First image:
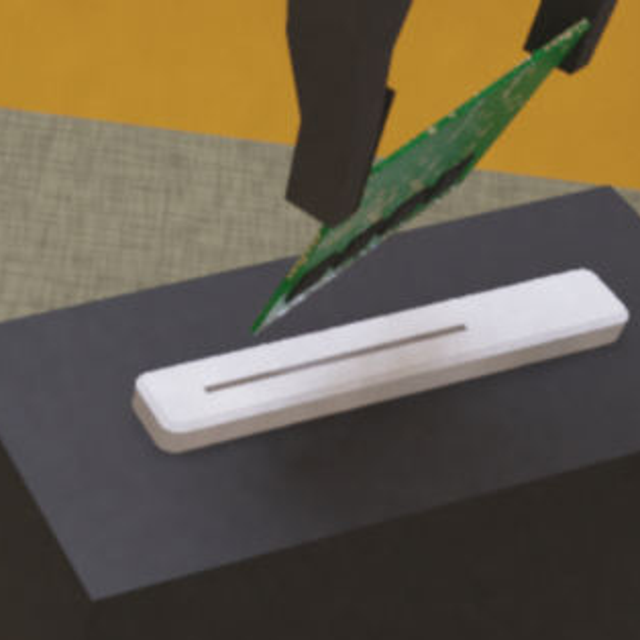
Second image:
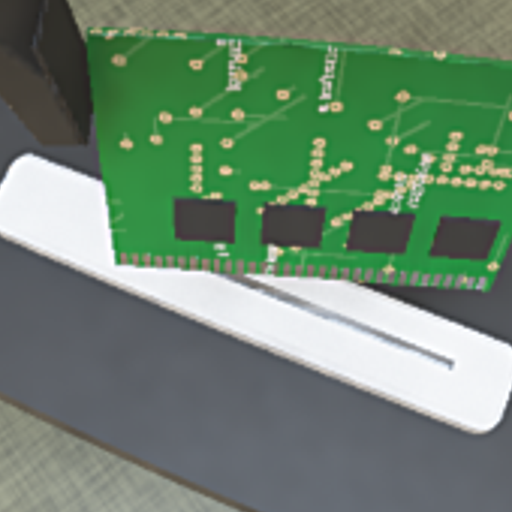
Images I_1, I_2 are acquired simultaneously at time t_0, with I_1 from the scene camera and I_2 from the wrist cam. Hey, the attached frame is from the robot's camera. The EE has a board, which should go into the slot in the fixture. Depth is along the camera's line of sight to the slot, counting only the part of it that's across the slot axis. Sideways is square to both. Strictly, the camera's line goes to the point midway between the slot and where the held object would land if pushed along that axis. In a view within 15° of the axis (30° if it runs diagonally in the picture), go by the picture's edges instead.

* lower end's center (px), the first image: (357, 254)
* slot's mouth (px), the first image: (338, 357)
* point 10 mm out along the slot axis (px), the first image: (349, 323)
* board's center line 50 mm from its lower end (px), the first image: (475, 101)
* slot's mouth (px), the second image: (302, 304)
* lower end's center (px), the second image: (304, 275)
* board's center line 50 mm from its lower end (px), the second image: (336, 53)
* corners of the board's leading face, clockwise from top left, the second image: (122, 259), (481, 283), (482, 290), (121, 267)
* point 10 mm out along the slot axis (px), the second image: (301, 289)
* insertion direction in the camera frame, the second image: [-0.03, 0.30, 0.95]
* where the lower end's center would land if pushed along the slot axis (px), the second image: (306, 317)
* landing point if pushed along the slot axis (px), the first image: (325, 352)
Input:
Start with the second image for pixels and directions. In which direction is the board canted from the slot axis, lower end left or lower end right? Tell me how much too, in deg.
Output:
left, 7 degrees
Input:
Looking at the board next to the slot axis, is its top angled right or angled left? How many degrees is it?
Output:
right, 7 degrees
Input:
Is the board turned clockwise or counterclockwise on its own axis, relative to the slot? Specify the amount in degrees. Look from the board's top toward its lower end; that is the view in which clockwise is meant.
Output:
counterclockwise, 21 degrees
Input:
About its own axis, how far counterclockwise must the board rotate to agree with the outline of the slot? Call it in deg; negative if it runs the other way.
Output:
-21
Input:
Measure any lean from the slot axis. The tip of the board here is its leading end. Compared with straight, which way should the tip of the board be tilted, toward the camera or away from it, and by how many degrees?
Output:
Away from the camera, 17°
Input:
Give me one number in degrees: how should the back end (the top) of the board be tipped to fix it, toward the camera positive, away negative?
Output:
+17°
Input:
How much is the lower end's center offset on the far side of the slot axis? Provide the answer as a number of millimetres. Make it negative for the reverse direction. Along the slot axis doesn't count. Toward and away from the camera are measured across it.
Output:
-3
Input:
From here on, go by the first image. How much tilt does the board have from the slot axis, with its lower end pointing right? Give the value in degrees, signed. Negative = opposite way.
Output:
-13
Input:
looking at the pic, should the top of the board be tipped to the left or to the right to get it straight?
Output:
left
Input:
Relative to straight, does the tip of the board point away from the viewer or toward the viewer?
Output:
away
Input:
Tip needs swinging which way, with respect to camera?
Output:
Toward the camera.
